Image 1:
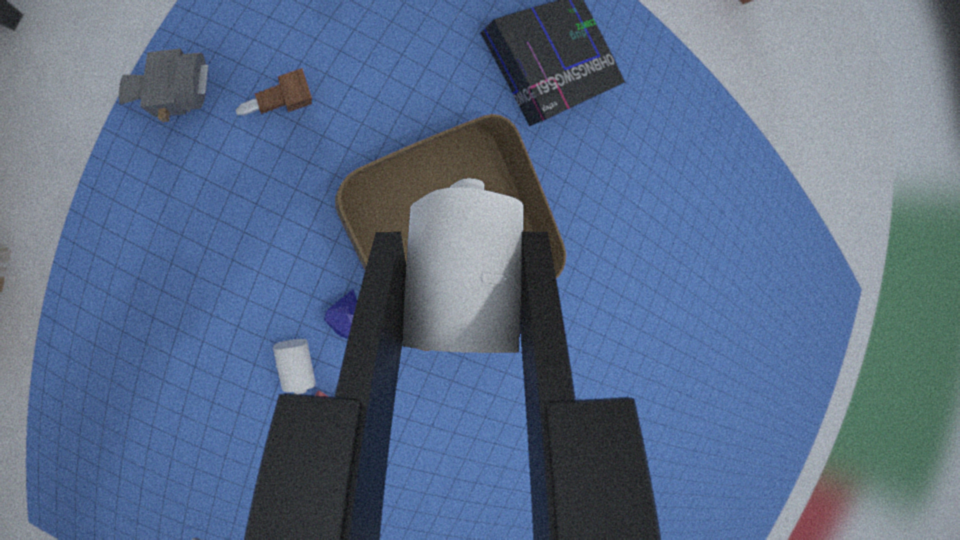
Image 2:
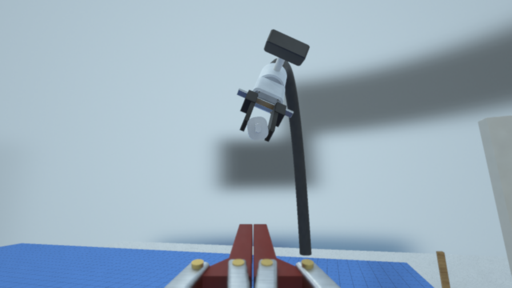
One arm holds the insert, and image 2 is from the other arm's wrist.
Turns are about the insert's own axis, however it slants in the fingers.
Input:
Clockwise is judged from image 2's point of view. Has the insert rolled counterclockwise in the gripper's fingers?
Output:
yes
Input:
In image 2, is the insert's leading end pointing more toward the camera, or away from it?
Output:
toward
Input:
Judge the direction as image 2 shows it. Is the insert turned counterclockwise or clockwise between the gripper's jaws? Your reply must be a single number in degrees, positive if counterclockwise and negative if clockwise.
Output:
31
